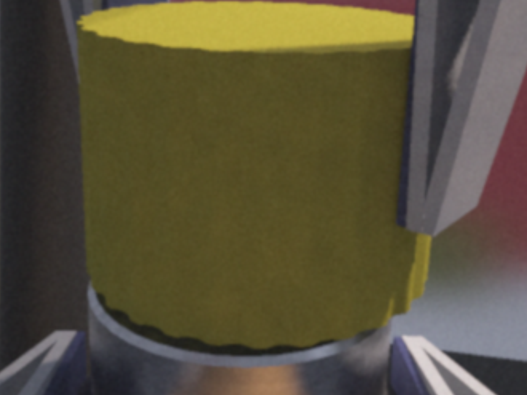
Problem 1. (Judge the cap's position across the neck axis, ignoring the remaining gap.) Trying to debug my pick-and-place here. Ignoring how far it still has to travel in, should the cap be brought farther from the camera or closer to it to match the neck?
Closer
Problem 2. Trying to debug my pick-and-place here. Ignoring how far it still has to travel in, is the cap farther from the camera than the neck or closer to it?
Farther
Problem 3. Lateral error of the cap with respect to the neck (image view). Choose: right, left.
Right
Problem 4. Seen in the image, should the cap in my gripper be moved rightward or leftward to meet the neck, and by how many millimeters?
Leftward, 2 mm
